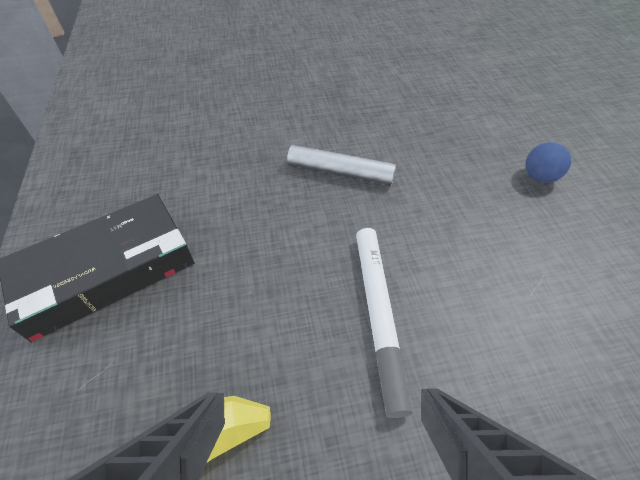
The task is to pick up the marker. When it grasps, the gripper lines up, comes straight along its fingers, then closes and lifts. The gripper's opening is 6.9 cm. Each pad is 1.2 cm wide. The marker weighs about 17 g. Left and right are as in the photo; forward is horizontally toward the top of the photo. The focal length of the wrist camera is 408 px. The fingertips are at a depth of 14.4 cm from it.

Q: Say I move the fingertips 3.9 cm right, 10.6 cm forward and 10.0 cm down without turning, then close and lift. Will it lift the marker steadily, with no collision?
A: No.

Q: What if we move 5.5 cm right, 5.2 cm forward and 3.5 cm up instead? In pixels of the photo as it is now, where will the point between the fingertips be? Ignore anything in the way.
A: [474, 229]

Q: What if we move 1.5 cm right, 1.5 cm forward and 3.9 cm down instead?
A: [356, 396]

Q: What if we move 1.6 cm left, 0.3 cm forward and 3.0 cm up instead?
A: [269, 366]

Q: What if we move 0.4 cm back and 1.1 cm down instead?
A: [322, 427]

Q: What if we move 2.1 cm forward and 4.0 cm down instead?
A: [322, 383]

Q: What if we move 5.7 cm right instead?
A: [485, 406]

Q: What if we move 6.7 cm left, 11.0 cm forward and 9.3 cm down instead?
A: [226, 281]

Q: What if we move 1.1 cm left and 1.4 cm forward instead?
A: [291, 366]
